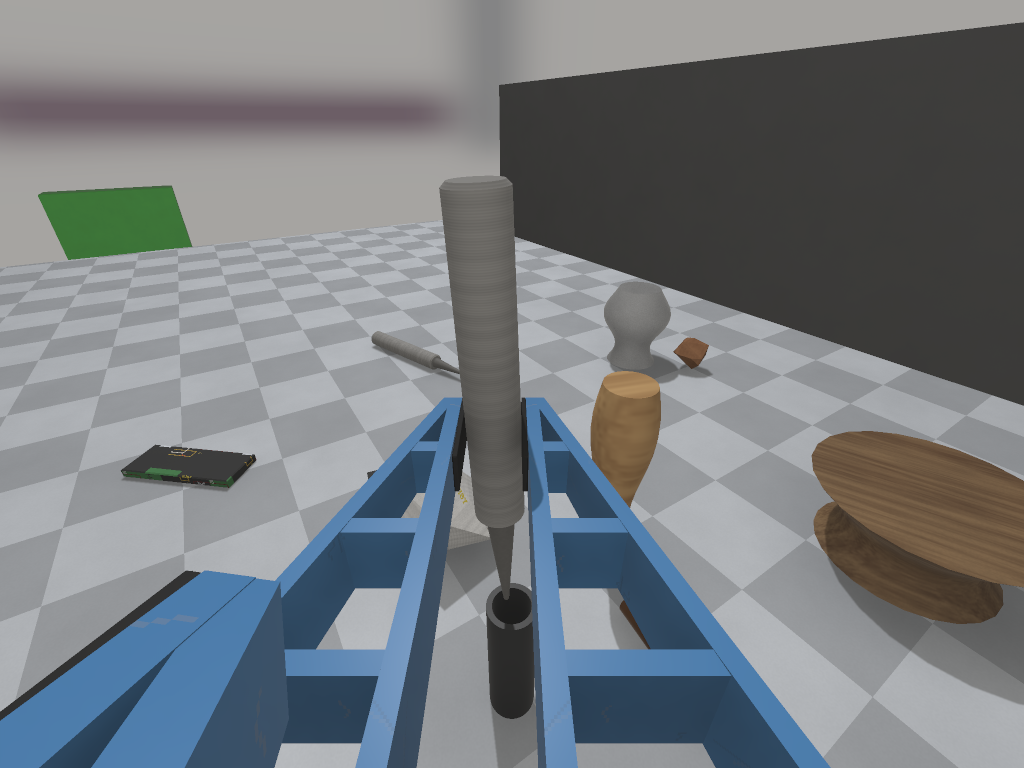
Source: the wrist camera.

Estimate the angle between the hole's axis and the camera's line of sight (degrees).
35 deg

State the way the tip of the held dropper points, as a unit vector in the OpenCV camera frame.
[0.04, 0.87, 0.49]

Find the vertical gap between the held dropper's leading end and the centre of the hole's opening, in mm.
4.3 mm

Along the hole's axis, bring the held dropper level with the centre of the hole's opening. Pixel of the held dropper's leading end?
(506, 606)

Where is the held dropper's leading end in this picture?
(506, 597)

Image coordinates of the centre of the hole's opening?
(511, 605)

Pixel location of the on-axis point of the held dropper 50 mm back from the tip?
(496, 461)

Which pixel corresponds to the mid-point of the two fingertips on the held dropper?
(494, 413)

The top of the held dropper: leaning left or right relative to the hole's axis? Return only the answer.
left

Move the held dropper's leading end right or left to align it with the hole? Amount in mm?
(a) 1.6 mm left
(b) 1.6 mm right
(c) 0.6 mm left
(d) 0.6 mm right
b

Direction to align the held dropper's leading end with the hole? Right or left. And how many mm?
right, 1.6 mm

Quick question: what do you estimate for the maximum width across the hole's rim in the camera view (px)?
40 px

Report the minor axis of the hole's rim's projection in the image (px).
36 px

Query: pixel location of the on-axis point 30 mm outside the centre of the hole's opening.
(511, 532)

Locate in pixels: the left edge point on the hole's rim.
(491, 605)
